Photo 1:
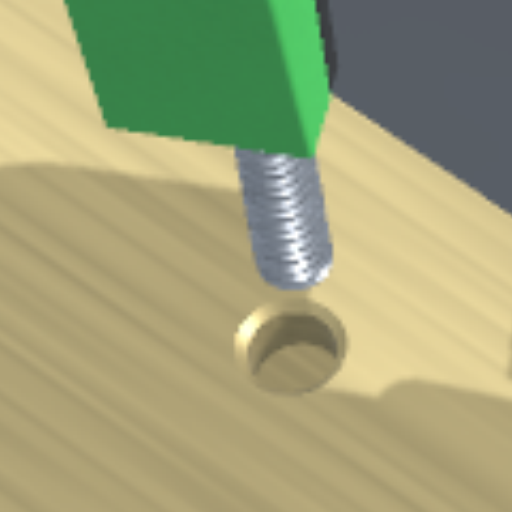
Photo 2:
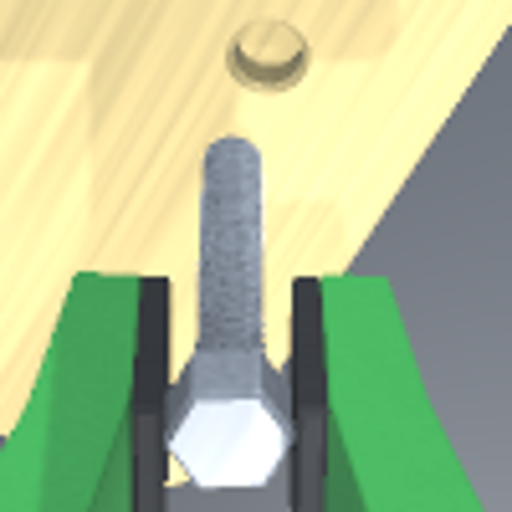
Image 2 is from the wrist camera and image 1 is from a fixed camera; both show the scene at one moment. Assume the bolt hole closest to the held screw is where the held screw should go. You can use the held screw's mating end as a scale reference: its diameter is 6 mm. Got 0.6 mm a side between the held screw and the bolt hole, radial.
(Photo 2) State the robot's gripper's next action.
Tilt the held screw's back end 3° to the left, pivoting on its tip. Shift the held screw 2.2 mm to the right and 3.5 mm nearer to the camera. Then push it straight in.
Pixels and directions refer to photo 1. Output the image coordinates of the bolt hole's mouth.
x=290, y=346
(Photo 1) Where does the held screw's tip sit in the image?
x=294, y=261
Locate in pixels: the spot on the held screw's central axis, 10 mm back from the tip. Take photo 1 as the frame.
x=280, y=181
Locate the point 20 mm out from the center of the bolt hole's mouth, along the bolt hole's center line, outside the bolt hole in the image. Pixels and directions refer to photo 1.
x=256, y=208
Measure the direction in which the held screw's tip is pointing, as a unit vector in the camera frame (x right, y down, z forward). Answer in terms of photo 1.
[-0.01, 0.44, 0.90]
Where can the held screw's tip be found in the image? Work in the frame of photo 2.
x=232, y=161
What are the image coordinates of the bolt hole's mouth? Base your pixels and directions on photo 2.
x=267, y=56
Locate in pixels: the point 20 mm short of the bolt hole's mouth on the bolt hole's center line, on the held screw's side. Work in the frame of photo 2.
x=257, y=144
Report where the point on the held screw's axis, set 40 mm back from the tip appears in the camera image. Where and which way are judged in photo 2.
x=229, y=400
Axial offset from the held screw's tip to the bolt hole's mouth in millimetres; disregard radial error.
17.6 mm
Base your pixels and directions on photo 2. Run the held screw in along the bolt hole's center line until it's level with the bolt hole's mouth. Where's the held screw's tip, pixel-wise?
x=243, y=83
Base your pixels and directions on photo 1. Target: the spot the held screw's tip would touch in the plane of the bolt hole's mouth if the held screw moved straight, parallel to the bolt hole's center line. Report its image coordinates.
x=323, y=380
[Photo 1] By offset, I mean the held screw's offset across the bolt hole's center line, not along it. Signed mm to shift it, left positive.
1.9 mm
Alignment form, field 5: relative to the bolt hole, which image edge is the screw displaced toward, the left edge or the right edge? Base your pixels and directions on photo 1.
Right edge
